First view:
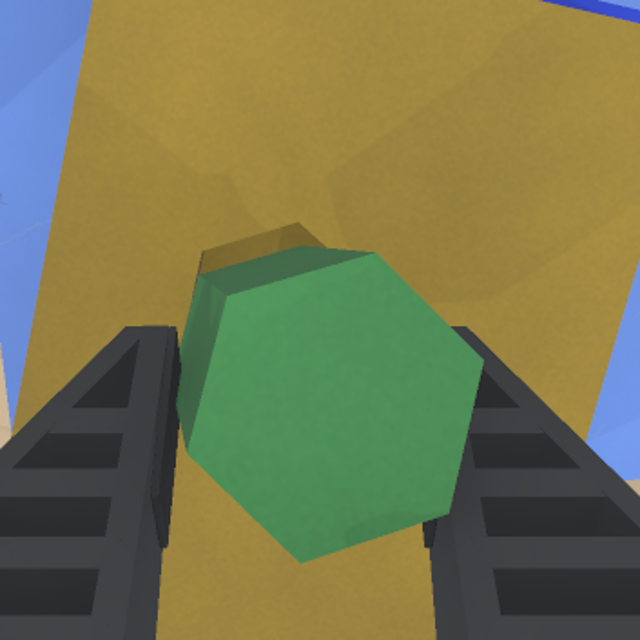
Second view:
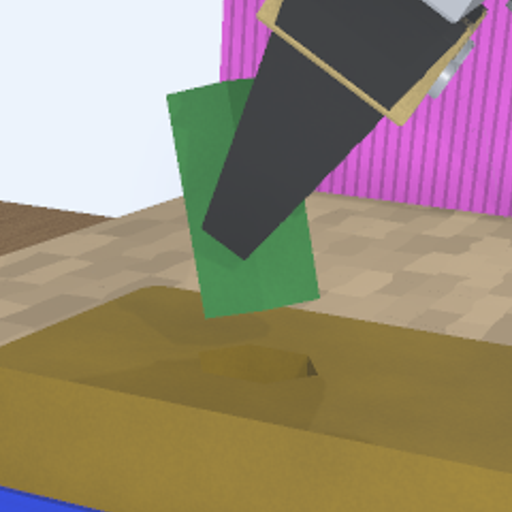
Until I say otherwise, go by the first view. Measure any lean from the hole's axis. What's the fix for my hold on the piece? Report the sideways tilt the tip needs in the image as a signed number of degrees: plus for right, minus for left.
8°
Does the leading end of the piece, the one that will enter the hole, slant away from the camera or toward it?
away
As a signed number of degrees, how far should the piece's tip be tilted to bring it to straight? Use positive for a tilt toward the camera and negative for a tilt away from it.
+16°
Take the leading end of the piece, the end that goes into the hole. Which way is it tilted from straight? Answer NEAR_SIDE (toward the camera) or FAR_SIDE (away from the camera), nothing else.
FAR_SIDE
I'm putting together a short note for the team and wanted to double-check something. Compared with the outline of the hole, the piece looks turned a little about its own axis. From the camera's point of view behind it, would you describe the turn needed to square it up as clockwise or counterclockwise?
Counterclockwise
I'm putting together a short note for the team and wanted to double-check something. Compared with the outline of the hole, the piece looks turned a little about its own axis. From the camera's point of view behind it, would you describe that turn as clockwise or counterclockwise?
Clockwise
